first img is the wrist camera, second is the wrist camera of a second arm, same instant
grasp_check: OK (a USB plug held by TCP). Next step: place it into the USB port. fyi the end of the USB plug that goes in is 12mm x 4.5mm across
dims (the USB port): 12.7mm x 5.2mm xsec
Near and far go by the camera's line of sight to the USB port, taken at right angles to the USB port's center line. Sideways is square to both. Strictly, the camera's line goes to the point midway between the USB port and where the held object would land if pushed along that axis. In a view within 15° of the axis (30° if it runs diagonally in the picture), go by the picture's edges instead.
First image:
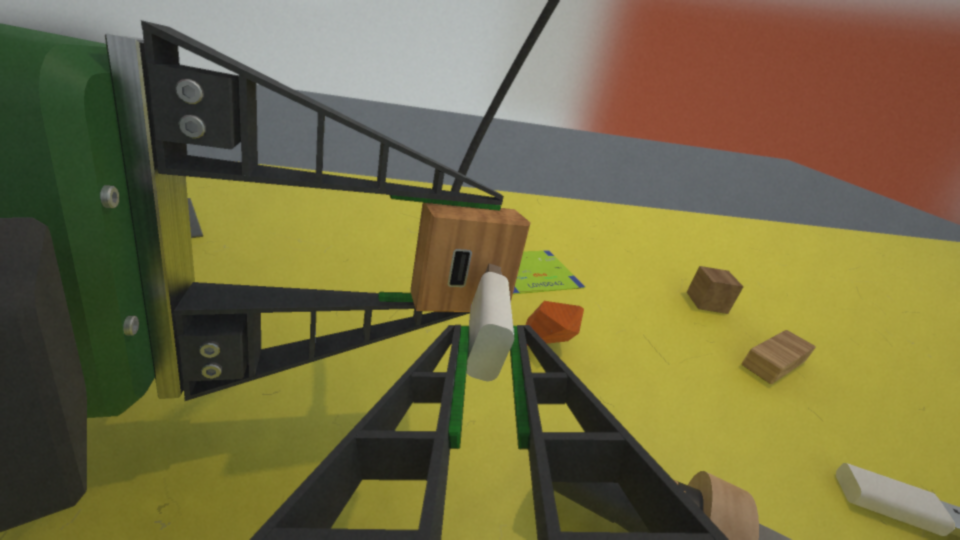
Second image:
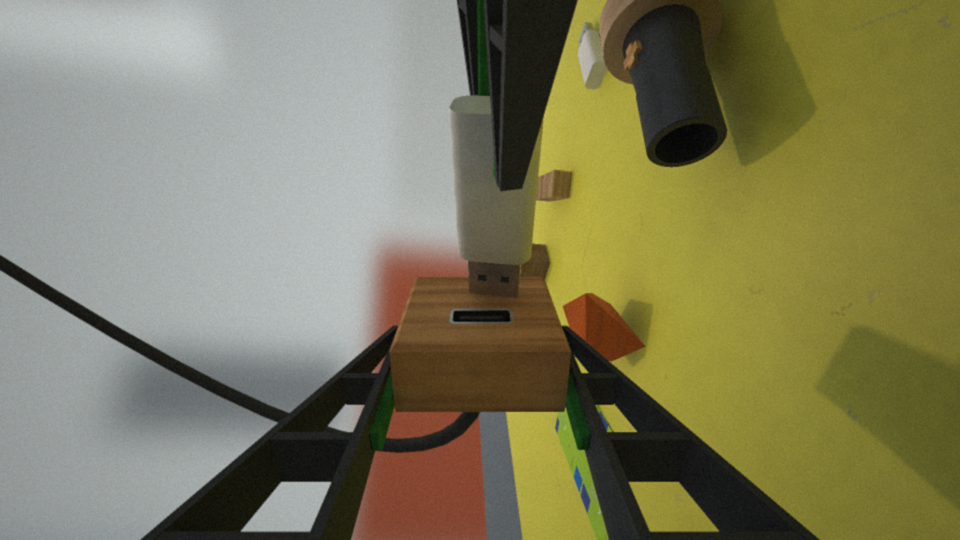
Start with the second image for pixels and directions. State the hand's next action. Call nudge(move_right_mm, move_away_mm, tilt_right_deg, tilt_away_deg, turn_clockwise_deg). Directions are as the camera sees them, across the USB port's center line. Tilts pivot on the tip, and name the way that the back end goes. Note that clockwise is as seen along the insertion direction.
nudge(-2.9, -11.0, 0, 18, -8)
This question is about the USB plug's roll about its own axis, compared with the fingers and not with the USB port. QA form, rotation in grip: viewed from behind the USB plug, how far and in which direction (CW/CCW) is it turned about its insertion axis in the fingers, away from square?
20° CW
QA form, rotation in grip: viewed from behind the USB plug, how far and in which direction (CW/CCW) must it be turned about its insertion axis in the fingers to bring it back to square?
20° CCW
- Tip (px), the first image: (489, 280)
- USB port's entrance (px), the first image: (459, 268)
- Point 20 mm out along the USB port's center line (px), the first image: (476, 297)
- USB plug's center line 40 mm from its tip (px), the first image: (489, 343)
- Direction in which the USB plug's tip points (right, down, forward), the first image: [0.02, -0.38, 0.92]
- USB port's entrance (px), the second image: (481, 316)
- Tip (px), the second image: (494, 289)
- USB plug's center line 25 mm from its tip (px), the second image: (495, 202)
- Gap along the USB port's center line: 1.2 mm
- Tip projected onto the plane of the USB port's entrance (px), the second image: (494, 294)
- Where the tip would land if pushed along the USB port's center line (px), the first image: (487, 278)
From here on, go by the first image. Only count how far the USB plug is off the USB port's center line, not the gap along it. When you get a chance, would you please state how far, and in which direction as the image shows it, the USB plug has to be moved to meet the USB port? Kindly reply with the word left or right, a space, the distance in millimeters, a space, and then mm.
left 6.4 mm
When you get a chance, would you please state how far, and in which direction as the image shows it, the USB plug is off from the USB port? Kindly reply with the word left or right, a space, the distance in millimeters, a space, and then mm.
right 6.4 mm
